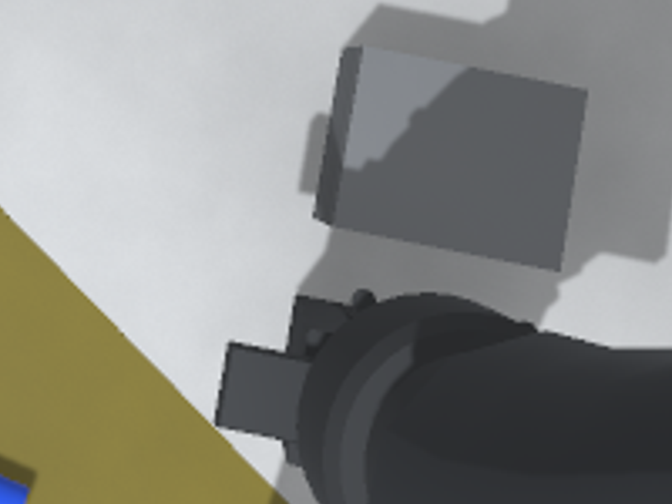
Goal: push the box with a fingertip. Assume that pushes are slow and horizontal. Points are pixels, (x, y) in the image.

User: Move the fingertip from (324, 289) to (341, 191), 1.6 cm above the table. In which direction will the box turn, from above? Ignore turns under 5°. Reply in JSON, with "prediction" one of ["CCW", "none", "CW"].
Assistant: {"prediction": "CW"}
